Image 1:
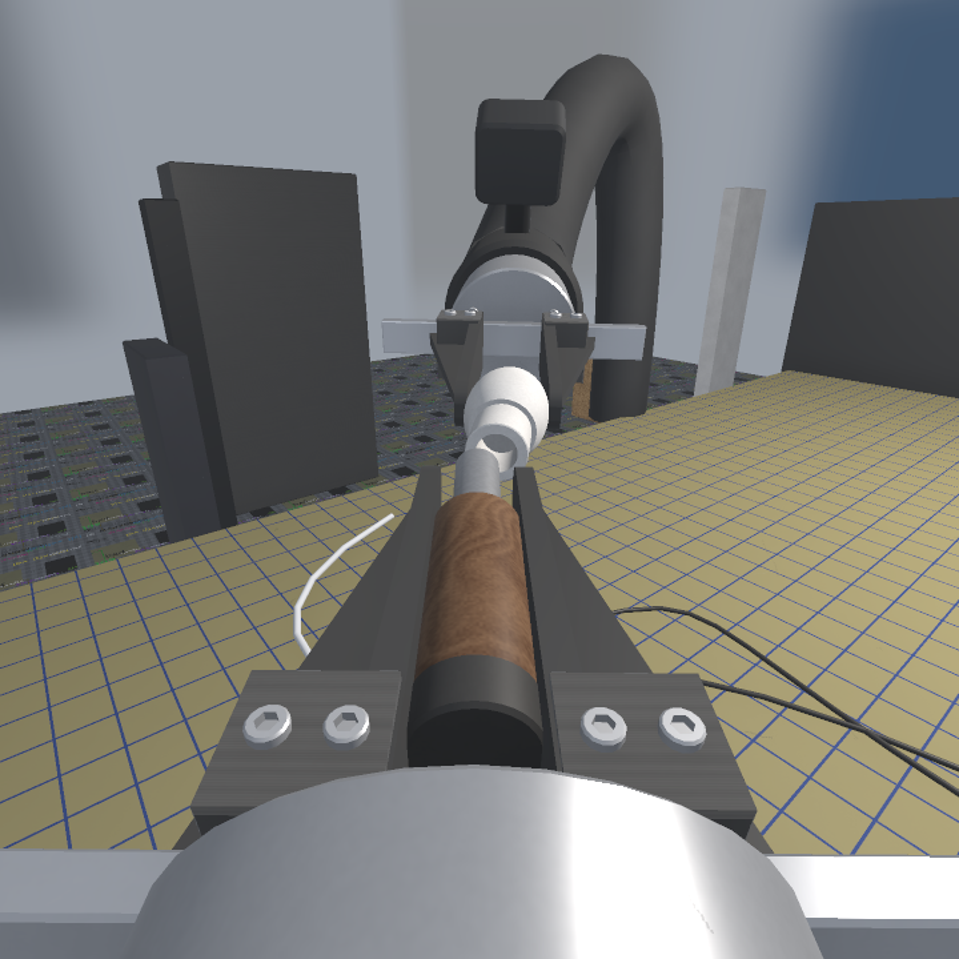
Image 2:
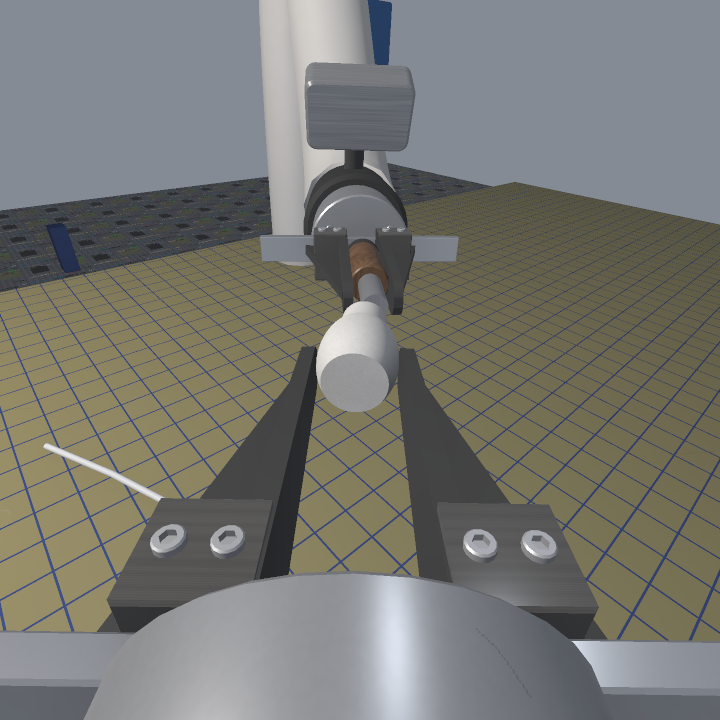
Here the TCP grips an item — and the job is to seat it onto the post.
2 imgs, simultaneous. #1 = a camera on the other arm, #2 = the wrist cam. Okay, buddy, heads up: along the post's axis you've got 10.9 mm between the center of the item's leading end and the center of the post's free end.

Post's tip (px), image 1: [477, 468]
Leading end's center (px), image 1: [496, 453]
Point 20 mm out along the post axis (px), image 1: [477, 433]
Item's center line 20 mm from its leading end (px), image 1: [504, 423]
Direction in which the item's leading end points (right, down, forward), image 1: [-0.13, 0.46, -0.88]
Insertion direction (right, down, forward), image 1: [0.00, 0.47, -0.88]
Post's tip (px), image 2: [375, 307]
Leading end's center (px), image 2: [364, 322]
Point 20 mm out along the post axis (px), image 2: [380, 329]
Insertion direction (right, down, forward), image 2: [-0.06, -0.47, 0.88]
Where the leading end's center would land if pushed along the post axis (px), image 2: [362, 310]
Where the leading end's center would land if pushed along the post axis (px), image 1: [497, 473]
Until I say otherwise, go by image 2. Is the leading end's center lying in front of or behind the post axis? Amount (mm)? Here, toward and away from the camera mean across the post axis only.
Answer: 0.3 mm behind
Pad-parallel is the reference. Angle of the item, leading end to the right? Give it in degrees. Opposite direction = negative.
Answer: 4.0
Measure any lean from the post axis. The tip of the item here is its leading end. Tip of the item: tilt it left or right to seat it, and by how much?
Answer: Left by 7.5°
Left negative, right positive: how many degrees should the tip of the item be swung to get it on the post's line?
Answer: -7.5°
